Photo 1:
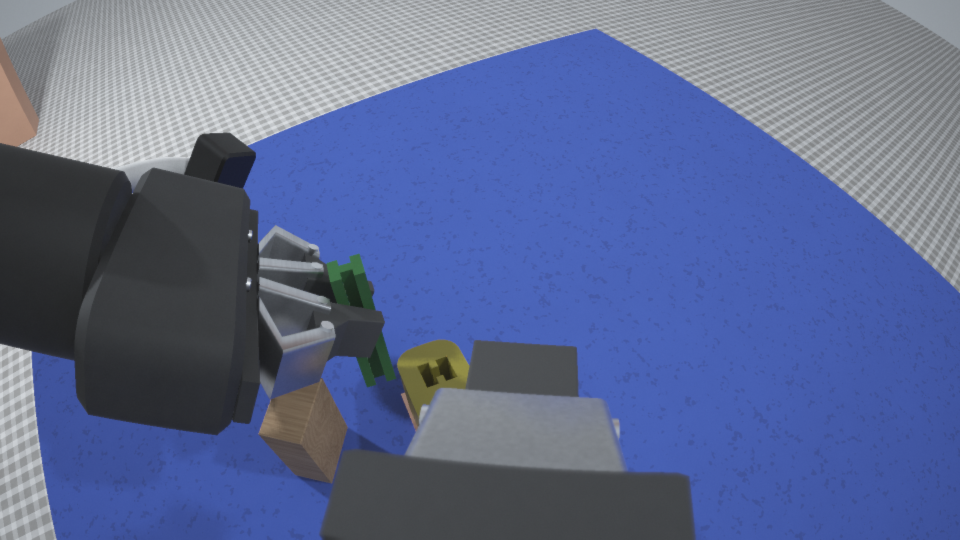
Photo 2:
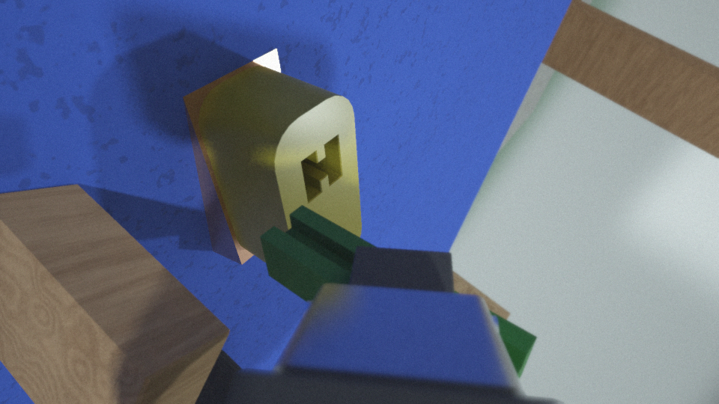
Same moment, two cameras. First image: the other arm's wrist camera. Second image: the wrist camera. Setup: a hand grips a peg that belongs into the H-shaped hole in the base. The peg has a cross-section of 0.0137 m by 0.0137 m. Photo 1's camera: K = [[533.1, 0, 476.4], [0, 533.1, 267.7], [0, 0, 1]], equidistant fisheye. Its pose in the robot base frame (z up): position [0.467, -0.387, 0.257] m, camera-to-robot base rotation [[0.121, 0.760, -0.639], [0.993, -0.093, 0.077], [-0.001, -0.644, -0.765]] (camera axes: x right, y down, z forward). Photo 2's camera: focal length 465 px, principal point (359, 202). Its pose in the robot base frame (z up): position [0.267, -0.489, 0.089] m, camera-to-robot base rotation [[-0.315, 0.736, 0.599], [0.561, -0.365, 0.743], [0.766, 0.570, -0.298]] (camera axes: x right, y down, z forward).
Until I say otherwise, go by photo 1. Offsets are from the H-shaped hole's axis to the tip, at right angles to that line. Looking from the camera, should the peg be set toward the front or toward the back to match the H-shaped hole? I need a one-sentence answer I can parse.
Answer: It should be set toward the back.

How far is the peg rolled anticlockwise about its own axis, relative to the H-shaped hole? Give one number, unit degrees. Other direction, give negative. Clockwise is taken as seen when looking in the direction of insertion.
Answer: -2.8

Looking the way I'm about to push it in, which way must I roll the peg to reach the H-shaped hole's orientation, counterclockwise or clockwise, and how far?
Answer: Counterclockwise, 2.8°.
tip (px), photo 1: (378, 372)
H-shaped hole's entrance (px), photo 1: (436, 371)
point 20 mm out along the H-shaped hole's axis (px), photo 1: (430, 341)
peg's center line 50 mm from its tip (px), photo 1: (351, 286)
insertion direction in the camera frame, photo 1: [0.10, 0.80, 0.59]
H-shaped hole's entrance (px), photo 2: (323, 169)
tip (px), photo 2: (285, 240)
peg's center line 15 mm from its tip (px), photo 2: (331, 269)
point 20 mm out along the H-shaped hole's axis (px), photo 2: (378, 196)
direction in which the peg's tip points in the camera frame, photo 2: [-0.78, -0.40, 0.48]
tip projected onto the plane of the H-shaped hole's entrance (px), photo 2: (254, 220)
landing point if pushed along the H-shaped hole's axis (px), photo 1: (384, 389)

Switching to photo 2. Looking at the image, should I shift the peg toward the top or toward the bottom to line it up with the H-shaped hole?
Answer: Shift it toward the top of the image.

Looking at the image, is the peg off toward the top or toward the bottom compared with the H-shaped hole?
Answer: It's off toward the bottom of the image.

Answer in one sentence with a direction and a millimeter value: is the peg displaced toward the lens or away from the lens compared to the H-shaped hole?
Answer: It is displaced 15.5 mm toward the lens.

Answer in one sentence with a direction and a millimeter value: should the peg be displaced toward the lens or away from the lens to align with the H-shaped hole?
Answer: It should be displaced 15.5 mm away from the lens.
